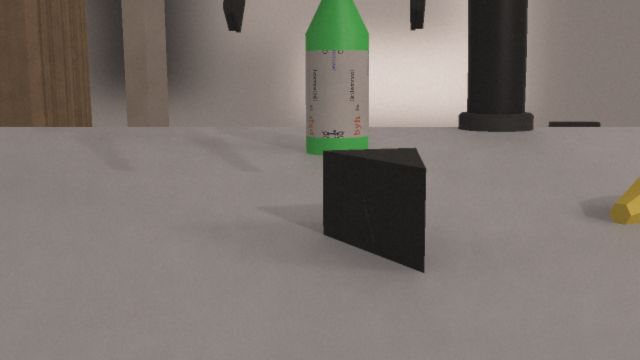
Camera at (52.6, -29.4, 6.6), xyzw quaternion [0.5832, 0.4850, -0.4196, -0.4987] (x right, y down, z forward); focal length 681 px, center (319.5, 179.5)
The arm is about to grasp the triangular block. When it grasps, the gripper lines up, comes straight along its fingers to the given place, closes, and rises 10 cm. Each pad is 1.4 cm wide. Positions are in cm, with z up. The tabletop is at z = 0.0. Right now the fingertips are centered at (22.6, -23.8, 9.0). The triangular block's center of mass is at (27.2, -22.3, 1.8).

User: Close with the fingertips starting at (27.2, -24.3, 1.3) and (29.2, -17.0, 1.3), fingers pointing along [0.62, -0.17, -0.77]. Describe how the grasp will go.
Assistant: A finger hits the triangular block on the way in.
